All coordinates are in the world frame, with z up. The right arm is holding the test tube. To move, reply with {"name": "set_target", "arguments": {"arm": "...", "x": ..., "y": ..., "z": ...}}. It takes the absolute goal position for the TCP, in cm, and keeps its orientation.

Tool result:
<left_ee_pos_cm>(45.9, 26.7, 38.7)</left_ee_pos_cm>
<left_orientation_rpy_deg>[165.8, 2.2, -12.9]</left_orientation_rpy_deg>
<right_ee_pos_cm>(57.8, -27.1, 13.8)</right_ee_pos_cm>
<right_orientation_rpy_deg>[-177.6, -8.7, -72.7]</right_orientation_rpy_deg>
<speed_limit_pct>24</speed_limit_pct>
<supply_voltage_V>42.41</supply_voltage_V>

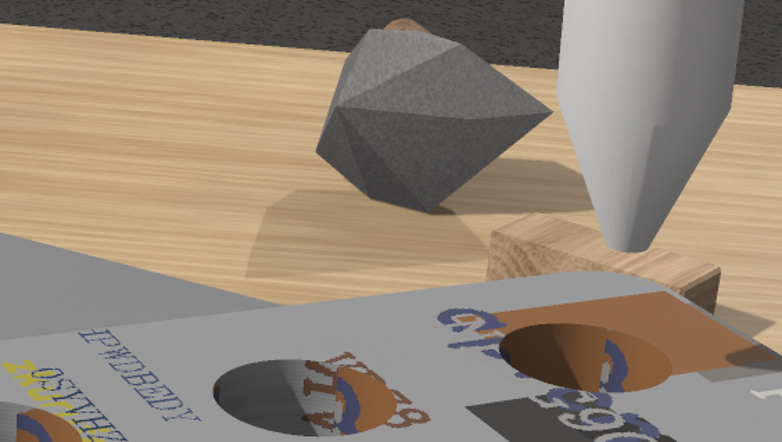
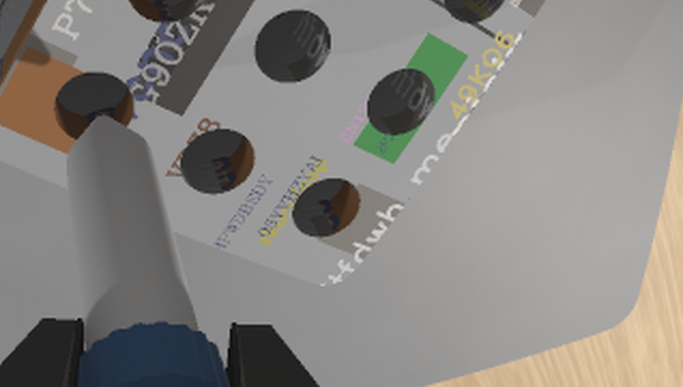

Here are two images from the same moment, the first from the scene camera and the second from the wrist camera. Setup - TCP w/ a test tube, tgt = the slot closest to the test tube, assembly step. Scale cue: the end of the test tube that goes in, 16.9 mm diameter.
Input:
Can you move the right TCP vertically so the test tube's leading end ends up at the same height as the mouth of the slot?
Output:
{"name": "set_target", "arguments": {"arm": "right", "x": 57.8, "y": -27.1, "z": 12.5}}

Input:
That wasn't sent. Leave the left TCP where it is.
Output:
{"name": "set_target", "arguments": {"arm": "left", "x": 45.9, "y": 26.7, "z": 38.7}}

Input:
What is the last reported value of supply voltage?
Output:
42.41 V
